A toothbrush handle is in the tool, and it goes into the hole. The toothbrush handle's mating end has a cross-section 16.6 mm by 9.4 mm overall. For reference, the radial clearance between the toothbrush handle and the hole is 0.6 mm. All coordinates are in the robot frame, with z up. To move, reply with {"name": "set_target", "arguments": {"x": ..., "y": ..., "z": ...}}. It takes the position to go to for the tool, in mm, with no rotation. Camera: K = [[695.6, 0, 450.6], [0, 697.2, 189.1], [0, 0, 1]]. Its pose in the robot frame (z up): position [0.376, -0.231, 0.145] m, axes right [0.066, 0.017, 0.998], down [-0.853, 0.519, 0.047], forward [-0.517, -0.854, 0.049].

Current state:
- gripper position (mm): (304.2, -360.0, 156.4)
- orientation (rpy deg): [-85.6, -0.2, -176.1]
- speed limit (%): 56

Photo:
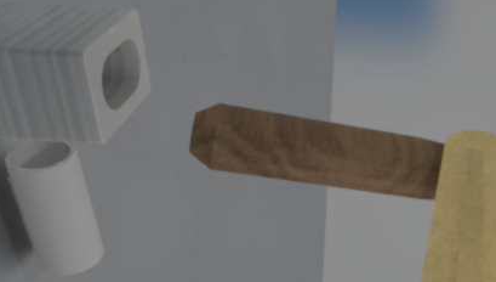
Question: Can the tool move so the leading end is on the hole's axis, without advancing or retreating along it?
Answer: {"name": "set_target", "arguments": {"x": 310.7, "y": -369.8, "z": 156.4}}
